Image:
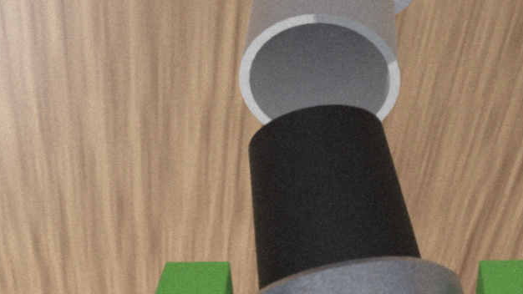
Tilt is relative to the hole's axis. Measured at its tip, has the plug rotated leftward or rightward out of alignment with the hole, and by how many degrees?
Leftward, 12°
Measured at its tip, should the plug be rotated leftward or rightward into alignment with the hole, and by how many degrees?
Rightward, 12°
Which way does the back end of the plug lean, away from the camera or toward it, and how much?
Away from the camera, 20 degrees.
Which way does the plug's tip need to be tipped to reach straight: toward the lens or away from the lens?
Away from the lens, by 20°.
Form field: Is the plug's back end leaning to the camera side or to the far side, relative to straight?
The back end leans 20° to the far side.
